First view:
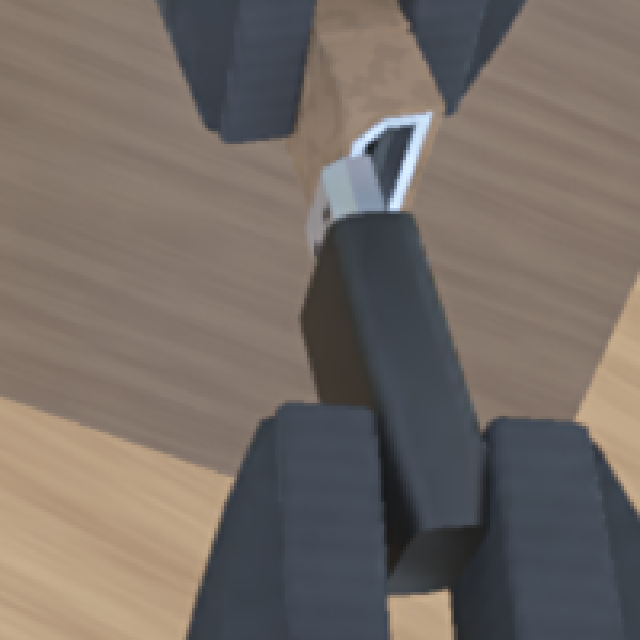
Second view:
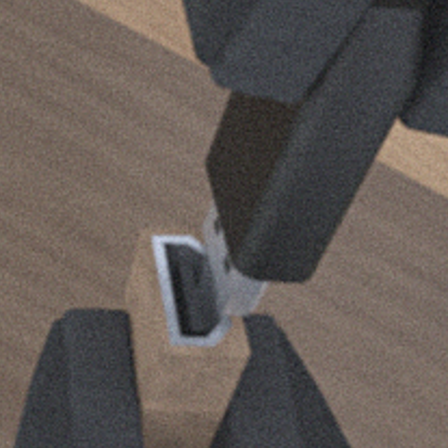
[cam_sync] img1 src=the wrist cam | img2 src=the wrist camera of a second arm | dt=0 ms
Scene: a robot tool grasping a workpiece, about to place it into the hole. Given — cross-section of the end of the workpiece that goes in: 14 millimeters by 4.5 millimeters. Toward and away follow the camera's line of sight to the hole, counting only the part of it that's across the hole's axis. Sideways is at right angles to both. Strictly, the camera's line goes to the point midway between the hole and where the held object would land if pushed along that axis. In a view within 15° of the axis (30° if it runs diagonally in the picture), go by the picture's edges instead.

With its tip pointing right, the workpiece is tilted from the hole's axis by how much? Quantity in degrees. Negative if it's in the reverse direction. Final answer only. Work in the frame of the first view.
4.4

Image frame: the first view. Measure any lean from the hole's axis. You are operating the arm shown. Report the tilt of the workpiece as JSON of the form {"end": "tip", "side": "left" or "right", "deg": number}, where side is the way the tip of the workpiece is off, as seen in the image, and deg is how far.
{"end": "tip", "side": "right", "deg": 4.4}

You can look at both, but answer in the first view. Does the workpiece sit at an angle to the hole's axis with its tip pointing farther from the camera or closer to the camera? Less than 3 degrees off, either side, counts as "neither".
neither

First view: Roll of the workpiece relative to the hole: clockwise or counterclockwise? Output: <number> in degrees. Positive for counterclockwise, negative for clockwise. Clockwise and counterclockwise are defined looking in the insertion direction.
0.0

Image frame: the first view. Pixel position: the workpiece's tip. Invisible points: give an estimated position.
x=334, y=197

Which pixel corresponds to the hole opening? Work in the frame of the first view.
x=378, y=173

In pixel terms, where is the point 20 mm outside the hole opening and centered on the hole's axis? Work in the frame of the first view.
x=443, y=330

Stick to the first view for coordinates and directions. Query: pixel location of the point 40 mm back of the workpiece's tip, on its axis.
x=431, y=554

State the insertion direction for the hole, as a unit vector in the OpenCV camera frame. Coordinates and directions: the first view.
[-0.14, -0.80, 0.58]

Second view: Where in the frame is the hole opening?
x=192, y=288

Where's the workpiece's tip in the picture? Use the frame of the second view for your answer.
x=230, y=272

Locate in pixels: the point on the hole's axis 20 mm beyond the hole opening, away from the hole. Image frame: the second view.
x=232, y=164

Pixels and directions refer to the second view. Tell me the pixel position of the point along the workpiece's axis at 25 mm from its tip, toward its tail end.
x=305, y=103

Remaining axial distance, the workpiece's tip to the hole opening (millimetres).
0.8 mm

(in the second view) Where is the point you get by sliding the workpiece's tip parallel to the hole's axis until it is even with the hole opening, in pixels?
x=228, y=276

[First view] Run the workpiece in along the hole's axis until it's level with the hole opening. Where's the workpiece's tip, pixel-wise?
x=331, y=191

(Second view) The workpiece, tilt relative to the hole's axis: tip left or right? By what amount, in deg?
left, 2.7 degrees

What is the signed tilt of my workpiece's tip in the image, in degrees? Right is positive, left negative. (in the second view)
-2.7°

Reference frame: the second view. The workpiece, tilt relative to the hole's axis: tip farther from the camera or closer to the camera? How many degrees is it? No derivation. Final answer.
closer, 3.5 degrees
